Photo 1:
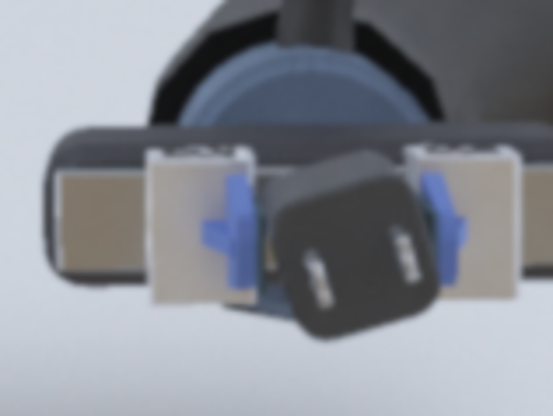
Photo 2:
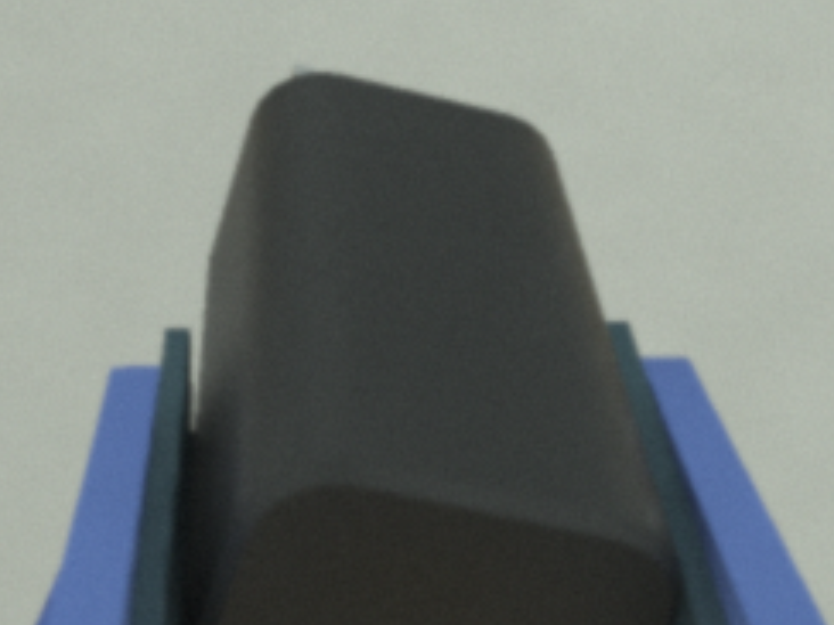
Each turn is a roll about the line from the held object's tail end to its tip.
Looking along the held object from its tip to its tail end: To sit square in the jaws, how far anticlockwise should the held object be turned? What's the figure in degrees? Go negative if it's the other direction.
-15.6
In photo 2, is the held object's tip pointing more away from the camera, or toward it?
away
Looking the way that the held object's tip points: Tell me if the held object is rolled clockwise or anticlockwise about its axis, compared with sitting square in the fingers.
clockwise
